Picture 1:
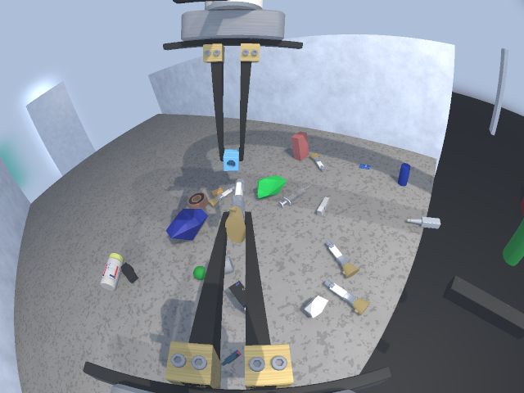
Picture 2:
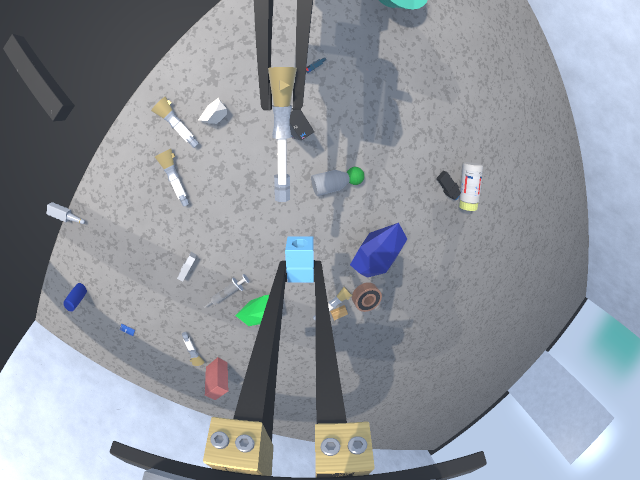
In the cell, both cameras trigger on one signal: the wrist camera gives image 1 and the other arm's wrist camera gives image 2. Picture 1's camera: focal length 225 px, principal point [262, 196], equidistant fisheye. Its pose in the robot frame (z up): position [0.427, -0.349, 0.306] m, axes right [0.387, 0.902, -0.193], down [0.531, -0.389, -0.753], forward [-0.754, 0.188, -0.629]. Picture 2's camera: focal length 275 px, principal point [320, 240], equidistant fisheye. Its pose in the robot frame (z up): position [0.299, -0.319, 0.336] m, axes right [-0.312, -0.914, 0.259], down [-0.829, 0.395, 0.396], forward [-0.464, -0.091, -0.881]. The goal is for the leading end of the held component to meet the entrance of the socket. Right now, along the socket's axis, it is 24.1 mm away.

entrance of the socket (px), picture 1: [231, 164]
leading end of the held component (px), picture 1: [240, 182]
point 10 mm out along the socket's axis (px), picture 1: [230, 168]
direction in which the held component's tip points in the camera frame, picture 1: [-0.04, -0.51, 0.86]
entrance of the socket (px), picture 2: [299, 243]
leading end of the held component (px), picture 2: [282, 199]
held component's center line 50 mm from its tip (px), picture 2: [281, 108]
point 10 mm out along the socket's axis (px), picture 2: [299, 227]
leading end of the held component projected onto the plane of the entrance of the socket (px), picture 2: [284, 236]
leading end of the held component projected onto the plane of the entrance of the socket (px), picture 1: [240, 171]
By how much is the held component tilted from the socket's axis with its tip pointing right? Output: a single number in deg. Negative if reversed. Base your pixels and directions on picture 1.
2
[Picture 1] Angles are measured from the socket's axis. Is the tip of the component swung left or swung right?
It's swung right.
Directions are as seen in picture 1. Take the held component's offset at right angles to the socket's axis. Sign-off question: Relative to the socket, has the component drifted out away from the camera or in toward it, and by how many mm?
Out away from the camera, 7.1 mm
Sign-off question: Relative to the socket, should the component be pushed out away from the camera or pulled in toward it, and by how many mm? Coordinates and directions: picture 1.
In toward the camera, 7.1 mm
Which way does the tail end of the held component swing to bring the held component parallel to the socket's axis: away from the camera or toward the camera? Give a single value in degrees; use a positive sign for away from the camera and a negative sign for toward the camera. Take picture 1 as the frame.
1
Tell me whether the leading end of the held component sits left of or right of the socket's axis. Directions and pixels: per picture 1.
right
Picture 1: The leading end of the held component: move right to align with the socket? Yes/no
no
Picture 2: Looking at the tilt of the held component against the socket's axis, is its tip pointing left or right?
left
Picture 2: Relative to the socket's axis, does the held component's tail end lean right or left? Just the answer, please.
right
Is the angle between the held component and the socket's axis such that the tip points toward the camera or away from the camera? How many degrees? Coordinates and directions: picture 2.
away, 2°
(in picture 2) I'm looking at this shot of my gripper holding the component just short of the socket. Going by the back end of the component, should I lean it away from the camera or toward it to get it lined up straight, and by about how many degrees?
Away from the camera, 2°
